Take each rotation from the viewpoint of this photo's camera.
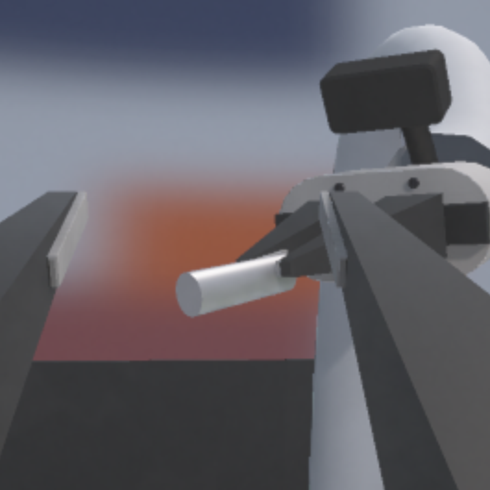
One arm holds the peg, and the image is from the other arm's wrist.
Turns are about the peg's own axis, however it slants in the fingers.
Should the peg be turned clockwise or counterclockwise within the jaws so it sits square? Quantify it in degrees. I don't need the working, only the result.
Clockwise, 9°
